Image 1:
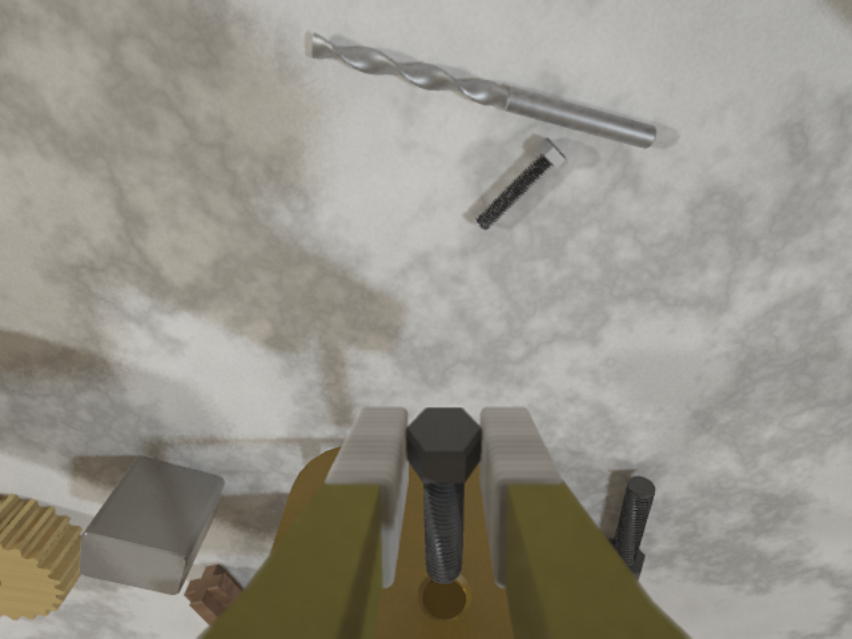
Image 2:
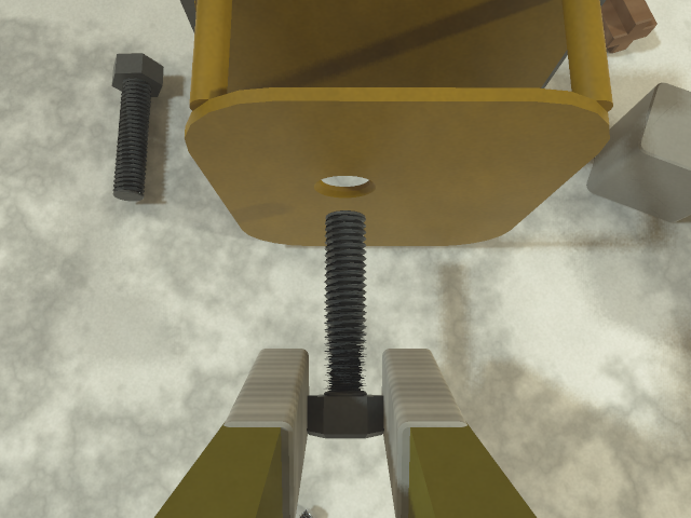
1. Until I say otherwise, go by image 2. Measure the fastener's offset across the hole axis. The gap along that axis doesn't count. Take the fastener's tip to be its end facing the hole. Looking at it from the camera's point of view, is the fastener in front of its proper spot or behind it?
behind
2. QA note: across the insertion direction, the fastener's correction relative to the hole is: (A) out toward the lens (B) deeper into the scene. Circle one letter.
A
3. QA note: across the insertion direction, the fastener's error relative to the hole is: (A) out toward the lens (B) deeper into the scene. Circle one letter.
B
